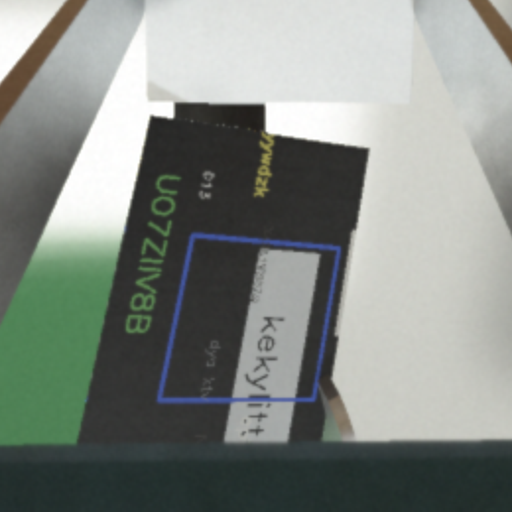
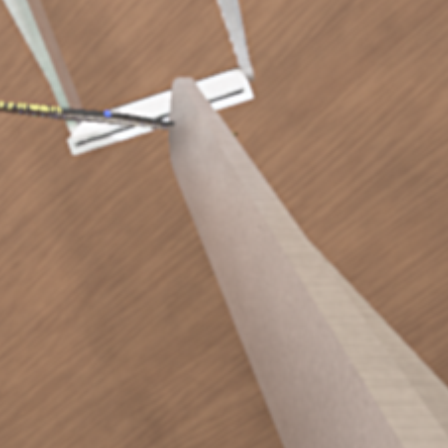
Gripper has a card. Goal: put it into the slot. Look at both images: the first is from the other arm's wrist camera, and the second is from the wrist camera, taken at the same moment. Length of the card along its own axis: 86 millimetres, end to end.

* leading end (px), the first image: (266, 132)
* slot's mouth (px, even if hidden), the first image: (279, 98)
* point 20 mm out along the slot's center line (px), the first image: (278, 183)
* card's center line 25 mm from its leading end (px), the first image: (244, 248)
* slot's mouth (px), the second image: (157, 119)
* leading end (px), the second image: (147, 126)
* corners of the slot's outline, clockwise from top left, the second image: (78, 142), (239, 90), (241, 94), (79, 146)
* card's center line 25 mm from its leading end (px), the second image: (116, 121)
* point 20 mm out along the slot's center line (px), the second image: (154, 131)
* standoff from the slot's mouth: 8 mm
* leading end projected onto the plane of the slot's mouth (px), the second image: (149, 121)
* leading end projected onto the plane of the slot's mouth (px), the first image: (266, 98)

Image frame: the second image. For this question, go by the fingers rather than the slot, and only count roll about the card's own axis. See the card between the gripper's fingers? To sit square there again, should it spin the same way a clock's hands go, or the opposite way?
It should spin the opposite way to a clock's hands, by 6°.

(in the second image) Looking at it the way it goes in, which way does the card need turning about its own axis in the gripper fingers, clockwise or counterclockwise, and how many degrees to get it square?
6° counterclockwise

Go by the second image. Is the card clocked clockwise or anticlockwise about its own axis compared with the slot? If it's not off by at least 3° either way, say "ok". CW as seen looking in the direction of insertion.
clockwise

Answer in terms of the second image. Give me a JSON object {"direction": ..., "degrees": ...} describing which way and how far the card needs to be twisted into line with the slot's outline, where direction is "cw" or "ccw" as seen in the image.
{"direction": "ccw", "degrees": 22}

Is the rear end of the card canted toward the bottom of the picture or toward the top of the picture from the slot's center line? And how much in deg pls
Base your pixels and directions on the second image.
13° up

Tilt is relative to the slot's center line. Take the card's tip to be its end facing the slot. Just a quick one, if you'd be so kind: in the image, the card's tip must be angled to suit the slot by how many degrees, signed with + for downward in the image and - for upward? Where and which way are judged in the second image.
-13°

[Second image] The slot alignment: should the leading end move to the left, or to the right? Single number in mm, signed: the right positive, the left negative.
3

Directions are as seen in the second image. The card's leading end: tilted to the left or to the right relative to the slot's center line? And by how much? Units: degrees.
16° right

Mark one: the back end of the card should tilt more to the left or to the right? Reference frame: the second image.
right
